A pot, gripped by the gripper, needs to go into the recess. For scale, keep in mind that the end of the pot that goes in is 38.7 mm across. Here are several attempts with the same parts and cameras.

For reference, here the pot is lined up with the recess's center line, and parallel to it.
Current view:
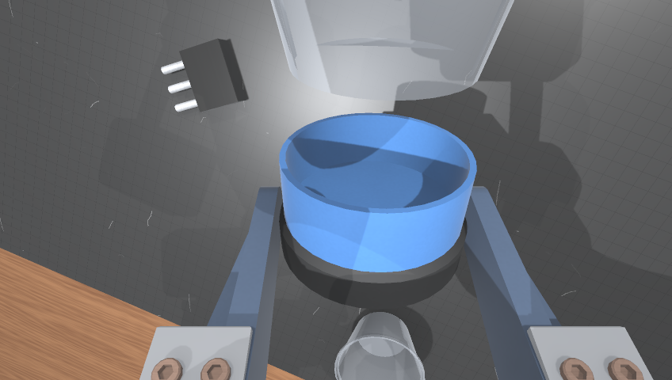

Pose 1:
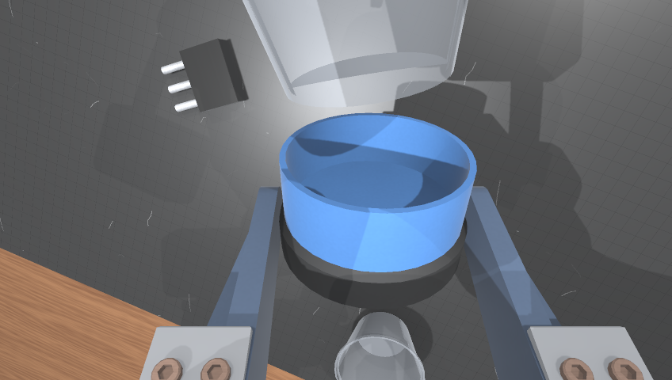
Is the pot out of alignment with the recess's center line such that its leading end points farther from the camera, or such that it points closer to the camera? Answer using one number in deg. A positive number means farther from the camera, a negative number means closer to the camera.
-3
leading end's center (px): (367, 77)
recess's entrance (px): (376, 152)

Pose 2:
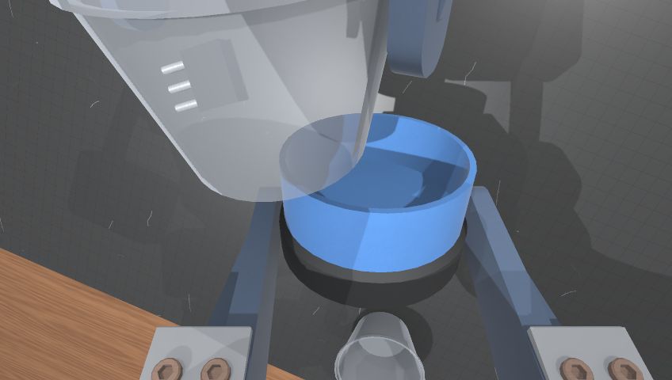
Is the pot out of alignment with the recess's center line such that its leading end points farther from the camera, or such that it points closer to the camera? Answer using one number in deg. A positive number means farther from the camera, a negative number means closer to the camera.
7
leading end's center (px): (280, 142)
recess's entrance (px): (376, 152)

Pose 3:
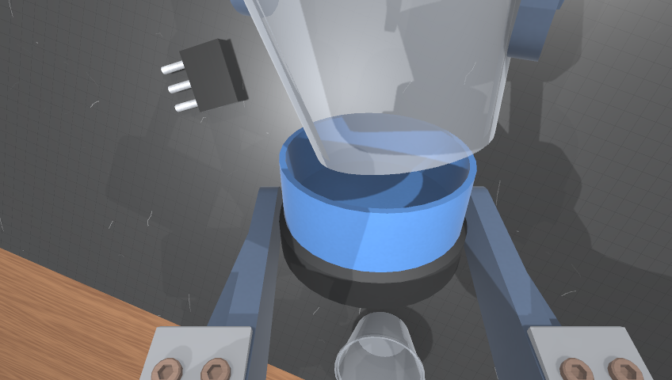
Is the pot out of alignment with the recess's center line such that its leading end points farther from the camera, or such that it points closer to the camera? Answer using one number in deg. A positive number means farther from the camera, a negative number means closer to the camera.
-9
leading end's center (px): (401, 139)
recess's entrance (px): (376, 152)

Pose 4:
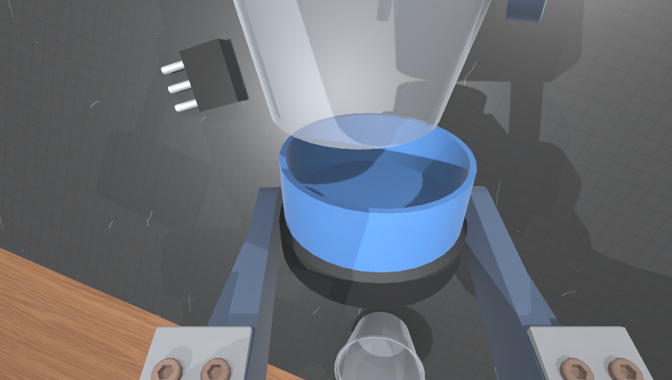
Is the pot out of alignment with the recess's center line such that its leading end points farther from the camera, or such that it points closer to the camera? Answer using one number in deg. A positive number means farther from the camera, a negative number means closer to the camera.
1
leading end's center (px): (354, 107)
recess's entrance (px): (376, 152)

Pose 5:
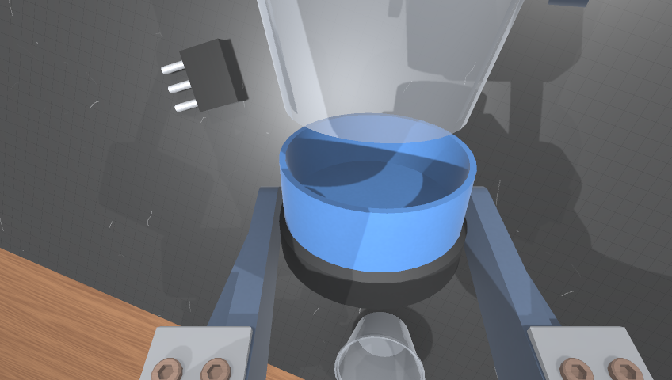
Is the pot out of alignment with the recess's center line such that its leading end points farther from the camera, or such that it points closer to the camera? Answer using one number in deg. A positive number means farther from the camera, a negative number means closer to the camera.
-4
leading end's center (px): (375, 105)
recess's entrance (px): (376, 152)

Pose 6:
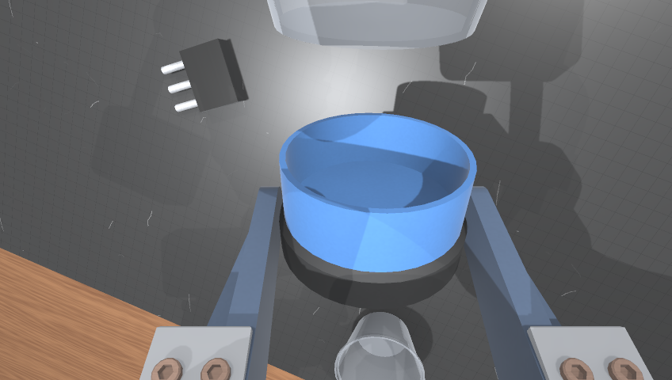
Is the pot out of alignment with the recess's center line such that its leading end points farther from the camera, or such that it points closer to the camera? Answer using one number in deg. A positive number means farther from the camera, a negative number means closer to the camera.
0
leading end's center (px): (372, 22)
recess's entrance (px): (376, 152)

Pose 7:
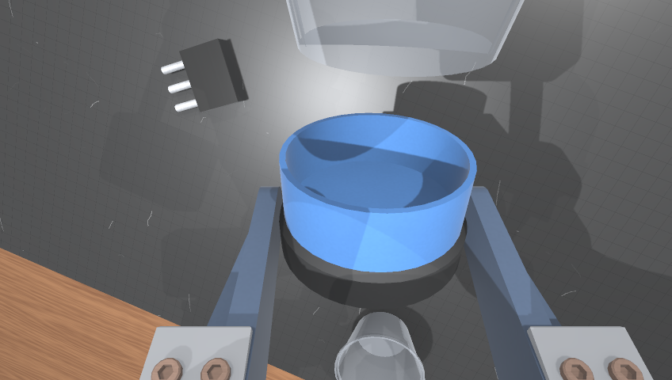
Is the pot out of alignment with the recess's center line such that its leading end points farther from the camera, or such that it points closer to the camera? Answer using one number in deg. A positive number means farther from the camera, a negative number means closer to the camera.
0
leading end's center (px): (394, 44)
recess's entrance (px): (376, 152)
